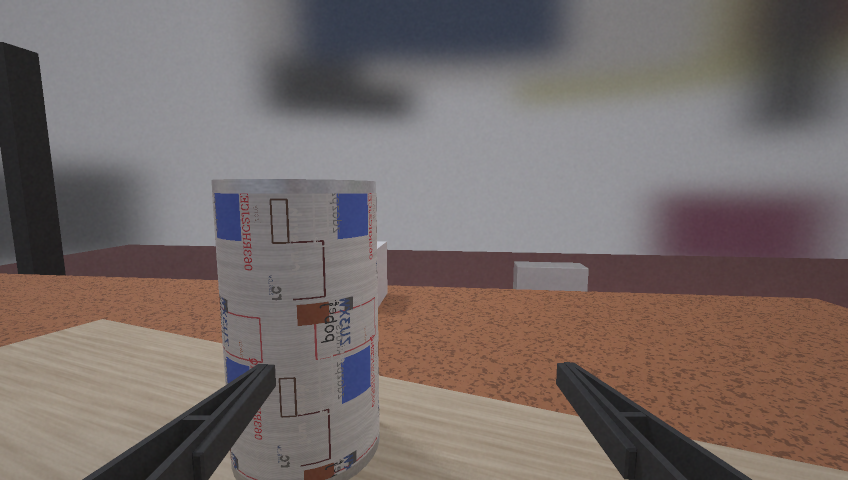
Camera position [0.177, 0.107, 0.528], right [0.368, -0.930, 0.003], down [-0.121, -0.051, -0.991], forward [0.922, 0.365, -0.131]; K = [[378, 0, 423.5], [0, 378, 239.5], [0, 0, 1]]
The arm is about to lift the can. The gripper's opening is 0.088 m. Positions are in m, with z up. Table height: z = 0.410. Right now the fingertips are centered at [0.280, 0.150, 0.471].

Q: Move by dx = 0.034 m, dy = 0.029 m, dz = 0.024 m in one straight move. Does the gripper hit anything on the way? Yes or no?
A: Yes

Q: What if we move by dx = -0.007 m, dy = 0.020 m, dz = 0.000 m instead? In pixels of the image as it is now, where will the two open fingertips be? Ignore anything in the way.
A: [211, 373] and [490, 371]

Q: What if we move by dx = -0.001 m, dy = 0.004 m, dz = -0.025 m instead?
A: [267, 446] and [539, 444]

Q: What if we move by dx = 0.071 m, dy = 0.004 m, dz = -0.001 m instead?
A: [374, 309] and [553, 309]

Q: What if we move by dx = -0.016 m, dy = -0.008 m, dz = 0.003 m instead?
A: [254, 396] and [583, 393]

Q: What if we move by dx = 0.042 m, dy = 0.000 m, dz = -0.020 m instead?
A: [350, 374] and [558, 373]

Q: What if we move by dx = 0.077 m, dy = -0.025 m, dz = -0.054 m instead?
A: [434, 417] and [610, 415]

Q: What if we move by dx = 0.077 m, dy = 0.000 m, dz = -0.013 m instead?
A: [388, 330] and [561, 329]
